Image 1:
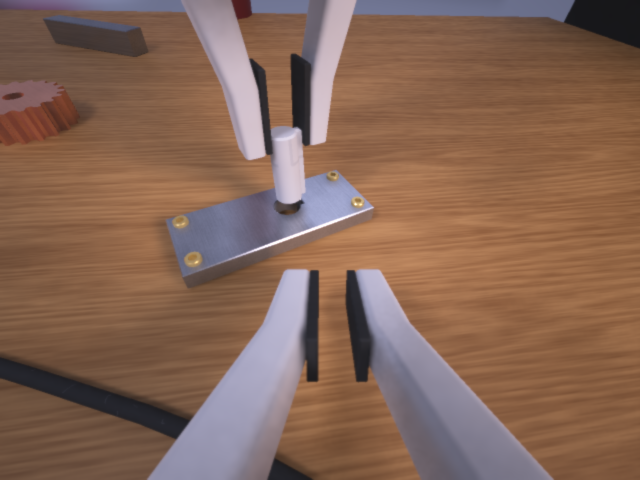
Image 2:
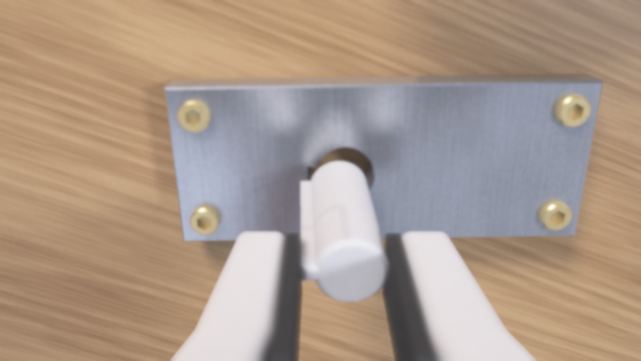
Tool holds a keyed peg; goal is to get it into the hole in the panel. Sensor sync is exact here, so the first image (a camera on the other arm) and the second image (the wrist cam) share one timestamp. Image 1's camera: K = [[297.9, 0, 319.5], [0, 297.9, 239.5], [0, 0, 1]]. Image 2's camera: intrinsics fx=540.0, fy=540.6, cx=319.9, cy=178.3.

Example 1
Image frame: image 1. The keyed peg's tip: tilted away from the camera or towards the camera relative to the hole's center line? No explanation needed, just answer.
Towards
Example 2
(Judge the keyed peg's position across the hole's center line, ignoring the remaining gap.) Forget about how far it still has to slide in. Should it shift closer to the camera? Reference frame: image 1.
Yes
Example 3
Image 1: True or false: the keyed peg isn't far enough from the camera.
False
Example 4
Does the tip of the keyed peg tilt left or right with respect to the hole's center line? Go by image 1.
Right
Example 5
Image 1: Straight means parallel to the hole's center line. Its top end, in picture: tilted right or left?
left
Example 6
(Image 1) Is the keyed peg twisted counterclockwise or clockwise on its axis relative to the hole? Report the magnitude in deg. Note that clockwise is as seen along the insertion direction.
Clockwise, 1 deg
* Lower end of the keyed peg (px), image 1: (289, 197)
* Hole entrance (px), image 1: (287, 205)
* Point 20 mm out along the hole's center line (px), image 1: (285, 167)
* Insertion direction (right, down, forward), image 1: [-0.03, 0.68, 0.73]
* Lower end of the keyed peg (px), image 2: (338, 185)
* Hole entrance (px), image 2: (344, 175)
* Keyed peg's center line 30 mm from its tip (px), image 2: (351, 273)
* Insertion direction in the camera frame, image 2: [0.00, -0.38, 0.93]
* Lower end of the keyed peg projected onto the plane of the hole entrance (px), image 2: (337, 178)
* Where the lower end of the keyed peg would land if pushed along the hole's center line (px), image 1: (289, 203)
